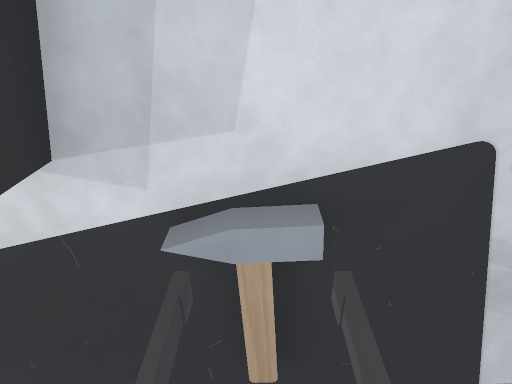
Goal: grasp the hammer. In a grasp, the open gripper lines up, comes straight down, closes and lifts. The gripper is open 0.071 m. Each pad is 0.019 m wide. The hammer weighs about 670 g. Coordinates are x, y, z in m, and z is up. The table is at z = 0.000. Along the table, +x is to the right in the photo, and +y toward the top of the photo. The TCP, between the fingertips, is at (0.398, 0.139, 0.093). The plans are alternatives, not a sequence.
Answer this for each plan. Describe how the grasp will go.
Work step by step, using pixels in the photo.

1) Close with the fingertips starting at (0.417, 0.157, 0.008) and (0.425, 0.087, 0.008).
Open fingertips: (289, 180) and (294, 260)
Their height above the table: 0.008 m
Way in: clear.
The fingers overlap it by 0.021 m from their tips.
Width at the pads: 0.029 m
Once gripped, the pads press on it head-on.
Weight: about 670 g
Center of mass: (257, 241), 0.027 m horizontally from the middle of where it's gripped
The pads can hold that.
Answer: It's held firmly, and lifts cleanly.

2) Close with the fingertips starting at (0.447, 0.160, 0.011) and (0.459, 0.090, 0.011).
Open fingertips: (333, 178) and (339, 259)
Their height above the table: 0.011 m
Way in: clear.
Between the pads: nothing. They close 0.002 m to the side of it.
Answer: The fingers miss it, and close on air.

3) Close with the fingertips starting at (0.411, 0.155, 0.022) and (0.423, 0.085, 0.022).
Open fingertips: (281, 192) and (293, 273)
Their height above the table: 0.022 m
Way in: clear.
The fingers overlap it by 0.008 m from their tips.
Width at the pads: 0.031 m
Once gripped, the pads press on it head-on.
Weight: about 670 g
Center of mass: (257, 241), 0.023 m horizontally from the middle of where it's gripped
The pads can hold that.
Answer: It's held firmly, and lifts cleanly.
